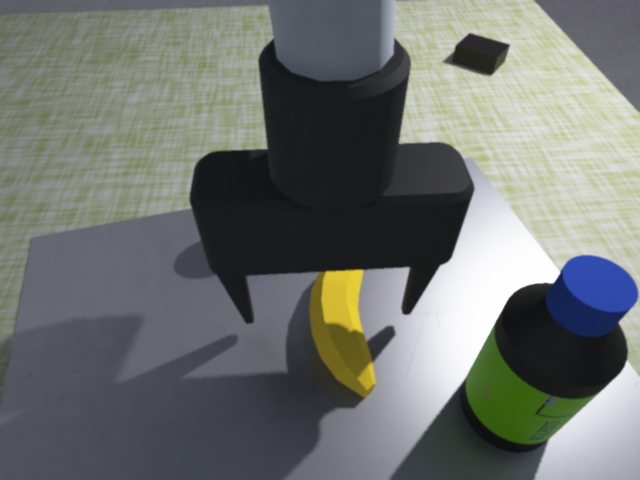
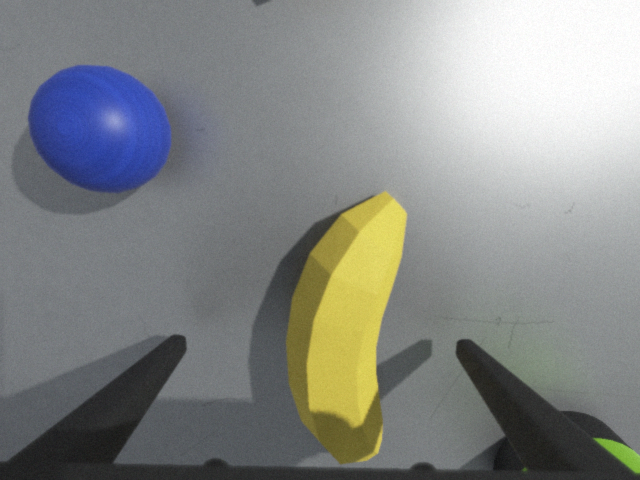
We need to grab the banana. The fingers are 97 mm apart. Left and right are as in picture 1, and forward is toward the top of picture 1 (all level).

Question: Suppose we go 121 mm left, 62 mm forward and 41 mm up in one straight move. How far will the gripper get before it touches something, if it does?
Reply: About 39 mm
